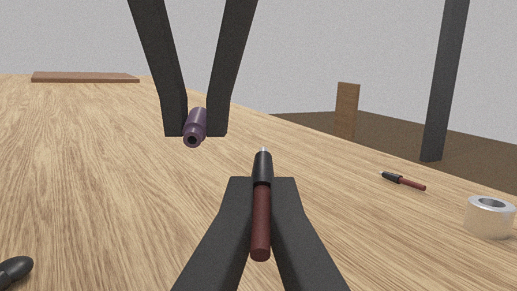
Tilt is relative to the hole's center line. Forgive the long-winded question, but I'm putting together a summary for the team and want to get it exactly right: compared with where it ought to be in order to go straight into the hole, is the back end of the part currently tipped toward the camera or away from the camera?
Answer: Away

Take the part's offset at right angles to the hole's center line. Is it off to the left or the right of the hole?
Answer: right

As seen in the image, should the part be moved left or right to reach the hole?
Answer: Left

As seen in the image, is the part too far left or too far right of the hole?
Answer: Too far right

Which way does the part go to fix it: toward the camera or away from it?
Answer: Away from the camera, 7.1 mm.

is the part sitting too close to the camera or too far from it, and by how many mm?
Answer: too close to the camera, 7.1 mm

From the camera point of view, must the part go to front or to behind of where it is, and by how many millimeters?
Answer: To behind, 7.1 mm
